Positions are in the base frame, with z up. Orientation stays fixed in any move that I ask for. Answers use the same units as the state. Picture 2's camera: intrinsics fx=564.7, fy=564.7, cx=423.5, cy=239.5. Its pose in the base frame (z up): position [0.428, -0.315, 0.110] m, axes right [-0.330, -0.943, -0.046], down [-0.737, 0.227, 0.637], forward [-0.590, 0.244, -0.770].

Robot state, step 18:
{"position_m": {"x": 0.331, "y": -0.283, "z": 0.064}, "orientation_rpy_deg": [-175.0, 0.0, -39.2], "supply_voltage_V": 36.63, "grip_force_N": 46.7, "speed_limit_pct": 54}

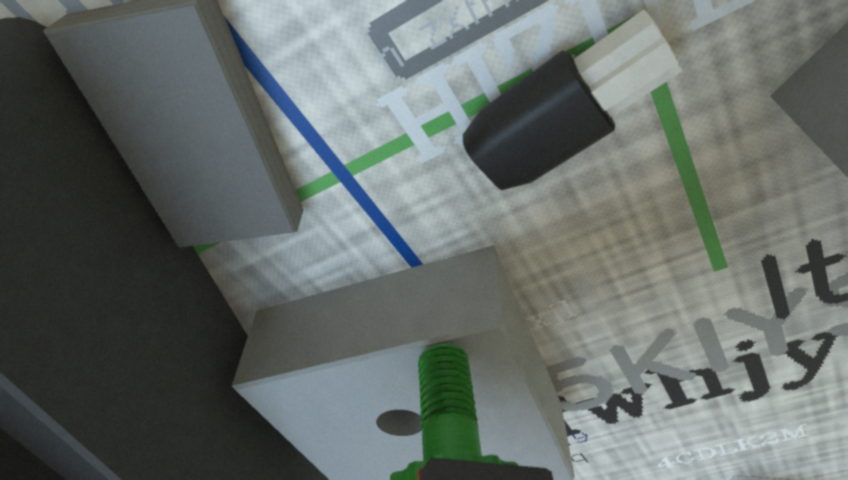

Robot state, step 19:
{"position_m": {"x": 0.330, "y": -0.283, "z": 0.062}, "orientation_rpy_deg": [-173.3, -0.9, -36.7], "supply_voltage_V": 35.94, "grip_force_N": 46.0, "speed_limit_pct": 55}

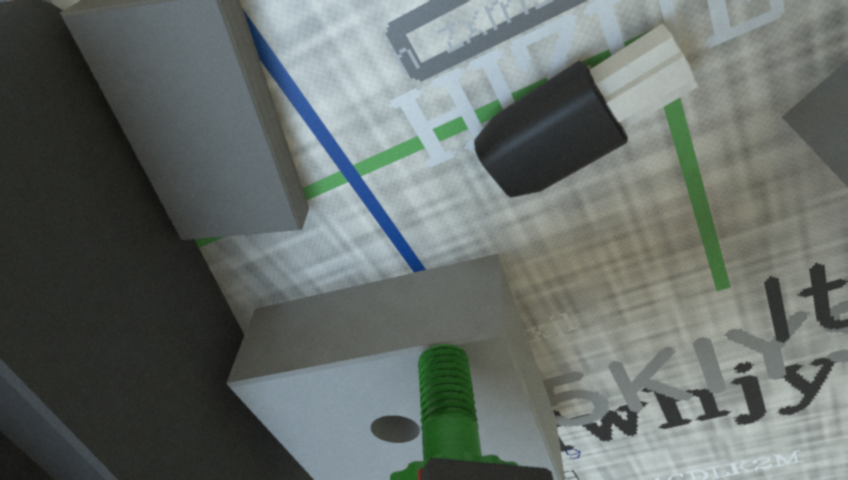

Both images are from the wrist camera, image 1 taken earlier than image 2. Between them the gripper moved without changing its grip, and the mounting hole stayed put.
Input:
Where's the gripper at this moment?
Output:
{"x": 0.330, "y": -0.283, "z": 0.062}

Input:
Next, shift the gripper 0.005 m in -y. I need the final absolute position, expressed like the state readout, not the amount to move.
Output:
{"x": 0.330, "y": -0.288, "z": 0.062}

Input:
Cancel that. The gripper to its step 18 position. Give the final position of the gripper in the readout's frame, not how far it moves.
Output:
{"x": 0.331, "y": -0.283, "z": 0.064}

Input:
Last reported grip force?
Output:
46.0 N
